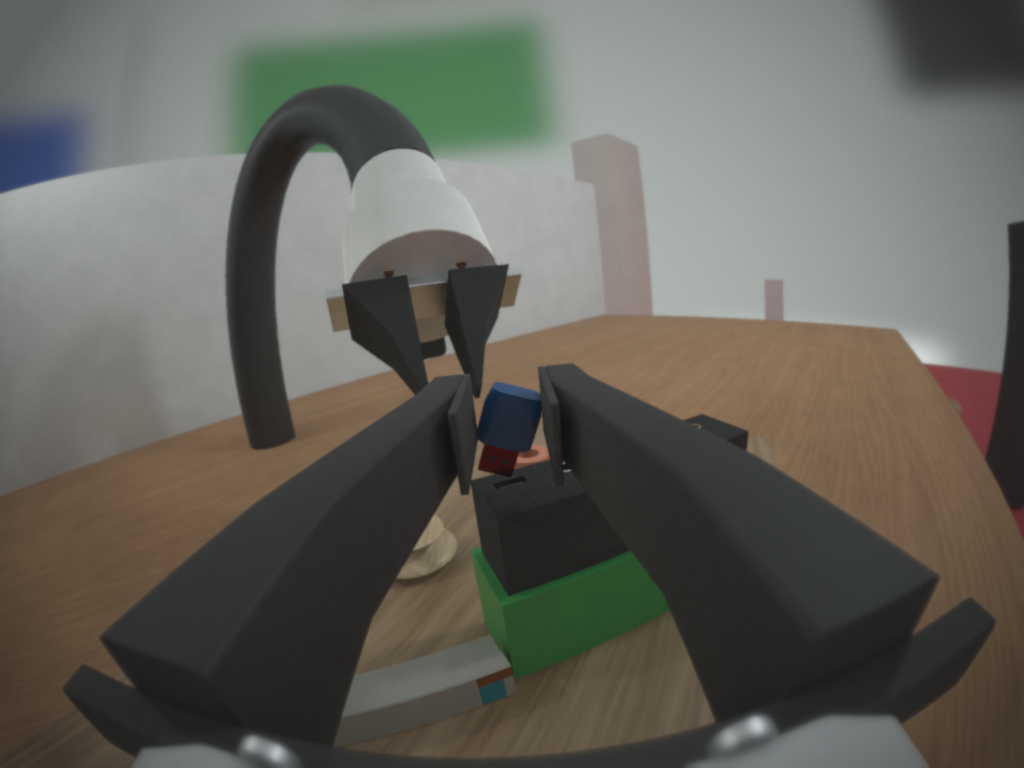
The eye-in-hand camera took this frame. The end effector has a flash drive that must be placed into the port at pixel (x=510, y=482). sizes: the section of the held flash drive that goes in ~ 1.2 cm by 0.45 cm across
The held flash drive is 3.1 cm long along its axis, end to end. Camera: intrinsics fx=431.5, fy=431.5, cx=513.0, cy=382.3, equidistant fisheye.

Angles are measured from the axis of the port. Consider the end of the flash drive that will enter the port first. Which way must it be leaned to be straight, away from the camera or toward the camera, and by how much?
Toward the camera, 8°
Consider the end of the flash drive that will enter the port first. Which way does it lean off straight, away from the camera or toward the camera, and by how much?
Away from the camera, 8°
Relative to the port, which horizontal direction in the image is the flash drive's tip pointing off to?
Left
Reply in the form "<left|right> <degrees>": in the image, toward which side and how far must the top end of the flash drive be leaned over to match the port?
left 20
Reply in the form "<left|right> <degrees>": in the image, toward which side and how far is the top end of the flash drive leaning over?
right 20
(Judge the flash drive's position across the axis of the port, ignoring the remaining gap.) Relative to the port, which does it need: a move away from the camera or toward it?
away
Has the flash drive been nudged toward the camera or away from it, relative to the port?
Toward it
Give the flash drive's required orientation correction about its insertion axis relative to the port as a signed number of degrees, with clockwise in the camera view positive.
-21°
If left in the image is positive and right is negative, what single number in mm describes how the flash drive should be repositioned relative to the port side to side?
-5 mm
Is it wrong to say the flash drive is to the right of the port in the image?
Yes
